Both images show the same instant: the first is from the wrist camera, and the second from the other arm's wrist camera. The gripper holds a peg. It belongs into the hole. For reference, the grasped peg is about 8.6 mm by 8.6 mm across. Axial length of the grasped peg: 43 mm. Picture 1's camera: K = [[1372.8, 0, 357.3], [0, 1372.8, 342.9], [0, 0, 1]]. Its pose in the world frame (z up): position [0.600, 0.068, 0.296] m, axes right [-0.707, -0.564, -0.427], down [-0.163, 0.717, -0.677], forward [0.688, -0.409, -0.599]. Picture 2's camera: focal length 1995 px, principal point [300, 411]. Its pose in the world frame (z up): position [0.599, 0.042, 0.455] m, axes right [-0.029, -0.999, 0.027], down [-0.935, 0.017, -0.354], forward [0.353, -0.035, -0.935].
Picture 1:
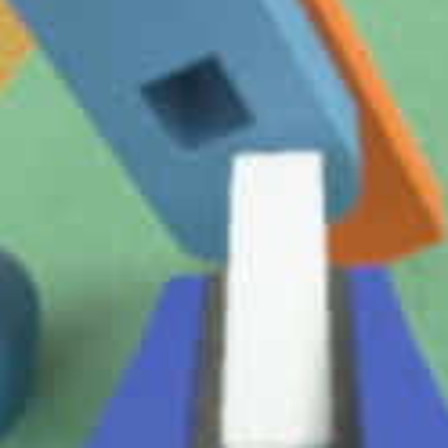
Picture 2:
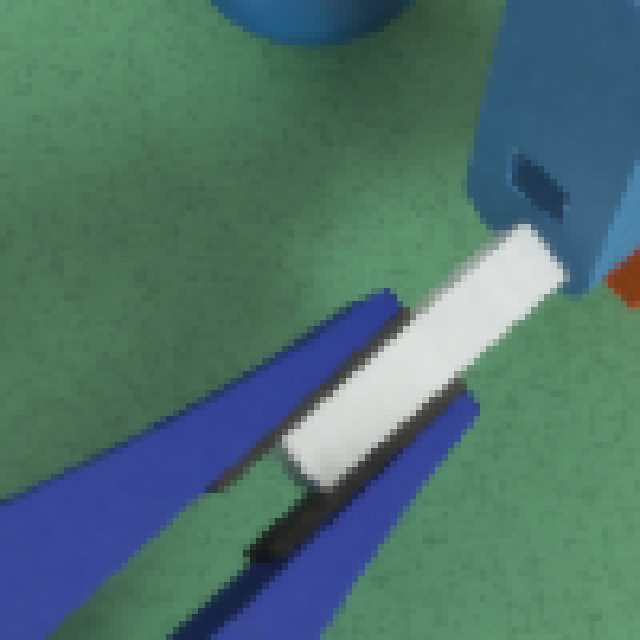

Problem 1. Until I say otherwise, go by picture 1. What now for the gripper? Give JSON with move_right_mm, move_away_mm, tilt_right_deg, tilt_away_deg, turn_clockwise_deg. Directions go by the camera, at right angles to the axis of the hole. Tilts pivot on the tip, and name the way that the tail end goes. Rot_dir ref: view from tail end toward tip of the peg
{"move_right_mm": -8.7, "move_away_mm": -8.2, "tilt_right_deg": 0, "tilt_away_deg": 0, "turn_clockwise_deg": -24}
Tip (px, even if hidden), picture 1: [279, 186]
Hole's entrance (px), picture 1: [197, 107]
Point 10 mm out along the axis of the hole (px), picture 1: [192, 161]
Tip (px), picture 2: [534, 252]
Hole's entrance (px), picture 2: [535, 187]
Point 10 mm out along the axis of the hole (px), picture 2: [478, 237]
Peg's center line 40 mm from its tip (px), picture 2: [306, 452]
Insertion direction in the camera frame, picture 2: [0.73, -0.63, 0.26]
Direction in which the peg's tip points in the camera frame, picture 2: [0.73, -0.63, 0.26]
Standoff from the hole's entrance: 1.4 mm
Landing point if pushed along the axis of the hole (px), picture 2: [542, 245]
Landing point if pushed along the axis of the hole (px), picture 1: [279, 179]
